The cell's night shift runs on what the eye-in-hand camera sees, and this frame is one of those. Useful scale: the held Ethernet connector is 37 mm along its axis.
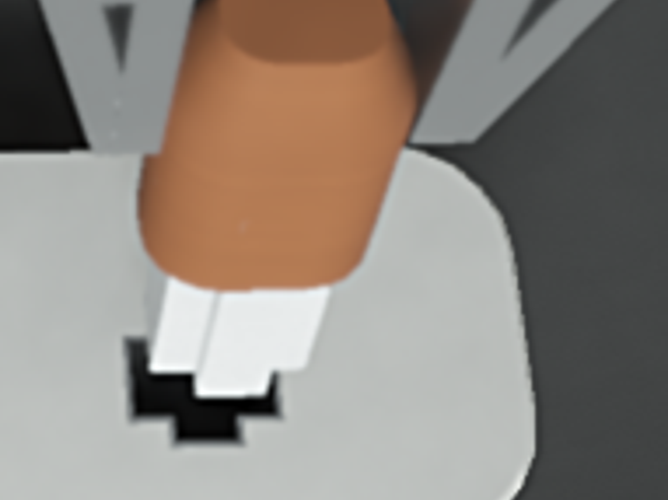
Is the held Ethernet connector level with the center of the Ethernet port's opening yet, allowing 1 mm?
no
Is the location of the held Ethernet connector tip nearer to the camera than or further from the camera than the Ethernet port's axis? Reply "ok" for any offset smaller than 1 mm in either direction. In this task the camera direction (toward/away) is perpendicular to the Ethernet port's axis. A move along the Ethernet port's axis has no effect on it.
nearer
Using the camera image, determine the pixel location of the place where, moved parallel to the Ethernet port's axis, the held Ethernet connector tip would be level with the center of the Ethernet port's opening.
[203, 392]
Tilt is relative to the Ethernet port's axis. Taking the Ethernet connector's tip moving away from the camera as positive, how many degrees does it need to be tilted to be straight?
9.9°
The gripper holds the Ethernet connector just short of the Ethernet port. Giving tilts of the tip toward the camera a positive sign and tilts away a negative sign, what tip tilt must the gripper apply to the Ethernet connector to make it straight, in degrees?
-9.9°
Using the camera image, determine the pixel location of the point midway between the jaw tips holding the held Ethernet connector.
[278, 103]
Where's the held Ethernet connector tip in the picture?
[222, 334]
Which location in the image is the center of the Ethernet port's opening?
[202, 377]
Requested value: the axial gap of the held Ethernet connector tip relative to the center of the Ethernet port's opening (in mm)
12.6 mm
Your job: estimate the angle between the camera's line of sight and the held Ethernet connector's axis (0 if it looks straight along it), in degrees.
33.5°
